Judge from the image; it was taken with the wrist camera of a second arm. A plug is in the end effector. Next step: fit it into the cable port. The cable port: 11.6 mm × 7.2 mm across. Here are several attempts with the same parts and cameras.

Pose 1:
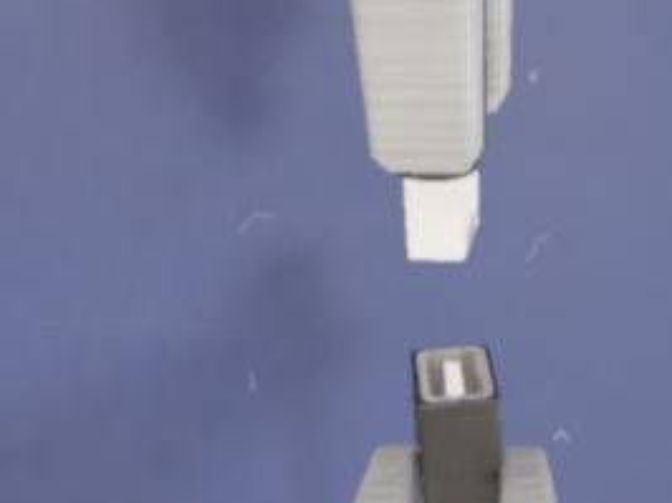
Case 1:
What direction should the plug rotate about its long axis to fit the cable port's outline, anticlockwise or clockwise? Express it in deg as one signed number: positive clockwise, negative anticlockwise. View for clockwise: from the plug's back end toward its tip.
-15

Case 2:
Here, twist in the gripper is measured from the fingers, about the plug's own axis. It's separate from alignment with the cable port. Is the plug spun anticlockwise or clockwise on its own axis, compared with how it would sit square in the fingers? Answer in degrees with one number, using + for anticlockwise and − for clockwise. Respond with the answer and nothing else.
0

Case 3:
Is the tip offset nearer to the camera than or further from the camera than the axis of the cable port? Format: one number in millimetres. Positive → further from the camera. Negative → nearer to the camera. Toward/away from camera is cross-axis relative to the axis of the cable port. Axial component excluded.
-4

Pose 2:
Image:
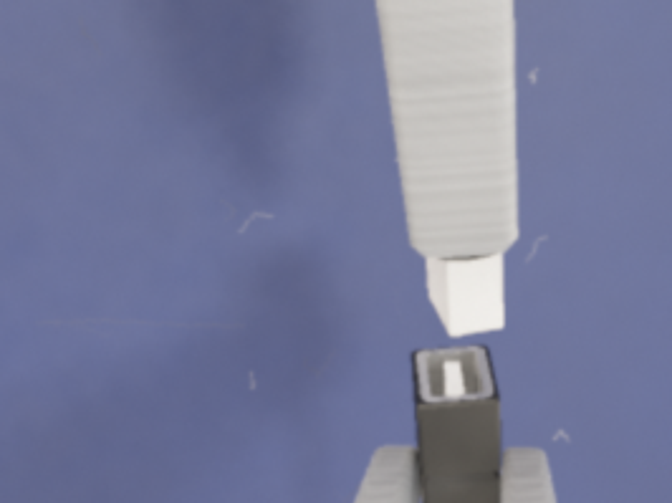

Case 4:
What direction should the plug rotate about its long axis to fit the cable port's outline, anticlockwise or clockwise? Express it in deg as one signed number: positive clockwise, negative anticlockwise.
10

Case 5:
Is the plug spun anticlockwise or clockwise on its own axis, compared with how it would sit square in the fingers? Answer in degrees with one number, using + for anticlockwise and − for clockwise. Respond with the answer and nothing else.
16

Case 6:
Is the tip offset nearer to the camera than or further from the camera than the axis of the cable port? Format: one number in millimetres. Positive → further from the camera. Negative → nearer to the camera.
-6

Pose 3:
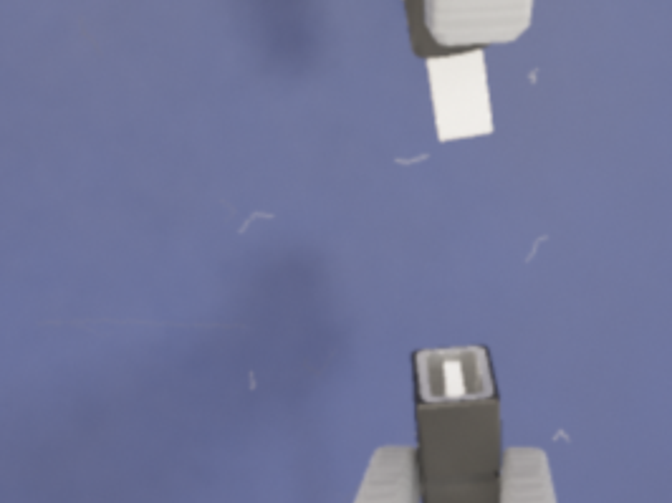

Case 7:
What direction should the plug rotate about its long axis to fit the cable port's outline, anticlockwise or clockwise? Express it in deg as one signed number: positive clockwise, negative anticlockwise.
-3

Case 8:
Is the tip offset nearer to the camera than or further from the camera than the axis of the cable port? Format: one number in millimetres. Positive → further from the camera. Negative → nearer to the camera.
14

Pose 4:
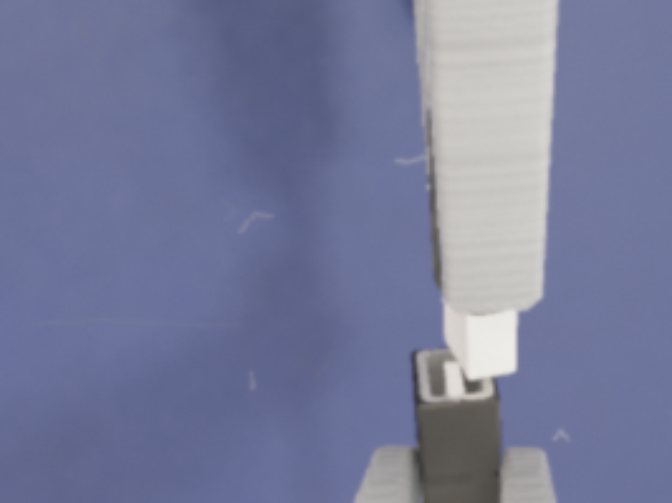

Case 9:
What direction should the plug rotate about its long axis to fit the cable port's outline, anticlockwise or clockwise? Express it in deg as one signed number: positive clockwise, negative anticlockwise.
12

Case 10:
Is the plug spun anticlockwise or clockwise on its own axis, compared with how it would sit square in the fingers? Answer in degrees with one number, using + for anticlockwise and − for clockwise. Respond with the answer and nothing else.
12

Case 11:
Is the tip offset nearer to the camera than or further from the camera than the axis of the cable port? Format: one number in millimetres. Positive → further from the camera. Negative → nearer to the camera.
3

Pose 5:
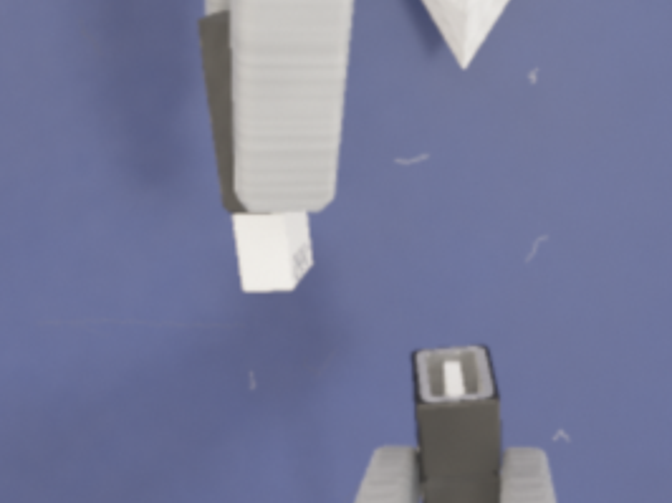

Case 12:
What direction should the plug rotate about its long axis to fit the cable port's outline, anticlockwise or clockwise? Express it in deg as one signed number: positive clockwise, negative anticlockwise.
-12

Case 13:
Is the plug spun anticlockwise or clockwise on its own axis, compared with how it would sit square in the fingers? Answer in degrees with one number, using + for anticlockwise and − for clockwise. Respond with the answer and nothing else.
-24

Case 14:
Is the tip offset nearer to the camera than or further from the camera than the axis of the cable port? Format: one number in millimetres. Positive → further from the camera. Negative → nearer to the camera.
9

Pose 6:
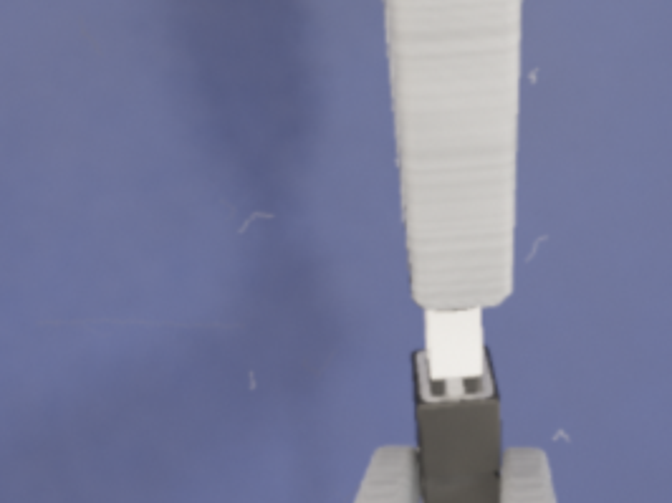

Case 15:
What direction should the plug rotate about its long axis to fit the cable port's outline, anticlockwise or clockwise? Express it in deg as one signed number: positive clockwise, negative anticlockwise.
0

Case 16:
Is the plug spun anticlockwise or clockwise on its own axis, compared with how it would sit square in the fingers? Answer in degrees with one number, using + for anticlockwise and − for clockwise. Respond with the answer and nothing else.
0

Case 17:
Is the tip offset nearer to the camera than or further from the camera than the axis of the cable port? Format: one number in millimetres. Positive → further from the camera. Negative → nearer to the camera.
0

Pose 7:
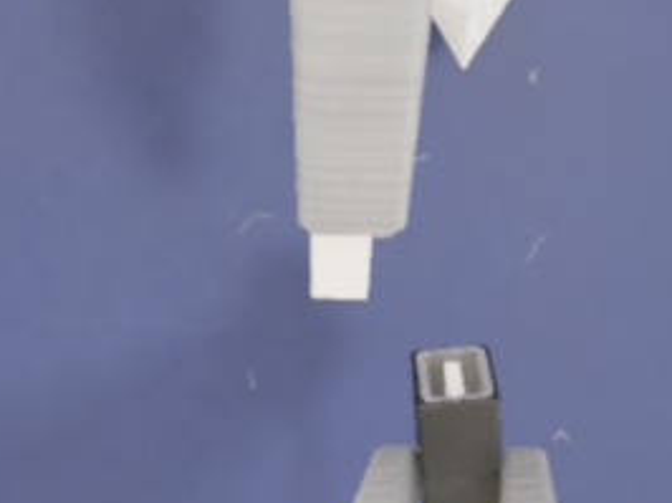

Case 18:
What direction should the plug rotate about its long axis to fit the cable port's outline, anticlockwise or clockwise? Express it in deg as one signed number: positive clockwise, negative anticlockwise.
0

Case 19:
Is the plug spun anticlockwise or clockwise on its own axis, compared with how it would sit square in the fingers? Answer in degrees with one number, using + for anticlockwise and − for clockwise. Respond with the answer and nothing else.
0

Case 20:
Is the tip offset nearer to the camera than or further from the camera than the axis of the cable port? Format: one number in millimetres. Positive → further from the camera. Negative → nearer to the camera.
-5

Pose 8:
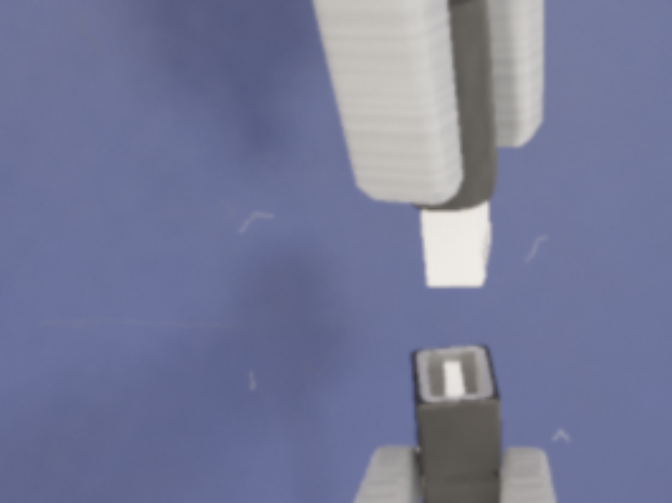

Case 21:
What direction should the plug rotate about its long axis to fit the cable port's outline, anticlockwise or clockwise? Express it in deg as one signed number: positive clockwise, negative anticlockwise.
-11

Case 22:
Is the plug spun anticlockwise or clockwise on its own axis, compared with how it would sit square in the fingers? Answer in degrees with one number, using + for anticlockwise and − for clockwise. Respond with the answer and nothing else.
22

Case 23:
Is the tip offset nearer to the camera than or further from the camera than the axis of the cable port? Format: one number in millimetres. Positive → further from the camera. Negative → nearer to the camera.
-2
